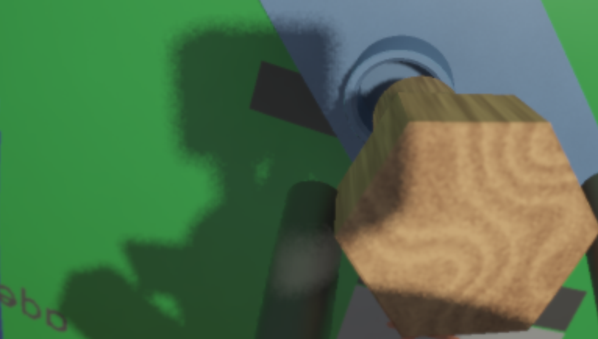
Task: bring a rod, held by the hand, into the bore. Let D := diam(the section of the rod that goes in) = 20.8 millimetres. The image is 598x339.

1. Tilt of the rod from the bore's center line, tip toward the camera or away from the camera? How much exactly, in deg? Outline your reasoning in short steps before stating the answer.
Tip at (419, 121)
50 mm back along its center line: (457, 202)
If it were straight, that would be at (416, 240)
The difference has a component of 37.8 px toward the camera
At about 5.65 px/mm, that's 37.8 / 5.65 = 6.7 mm
Its back end leans asin(6.7 / 50) = 8° that way, so its tip points away from the camera
Answer: away, 8°
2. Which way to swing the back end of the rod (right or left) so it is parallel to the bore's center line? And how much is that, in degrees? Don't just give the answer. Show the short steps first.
Tip at (419, 121)
50 mm back along its center line: (457, 202)
If it were straight, that would be at (416, 240)
The difference has a component of 37.5 px right
At about 6.66 px/mm, that's 37.5 / 6.66 = 5.6 mm
Its back end leans asin(5.6 / 50) = 6° that way, so its tip points left
Answer: left, 6°
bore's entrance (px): (399, 104)
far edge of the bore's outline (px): (397, 144)
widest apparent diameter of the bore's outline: 88 px
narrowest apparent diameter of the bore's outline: 81 px
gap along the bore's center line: 10.8 mm
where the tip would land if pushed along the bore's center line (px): (419, 105)
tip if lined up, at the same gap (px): (397, 121)
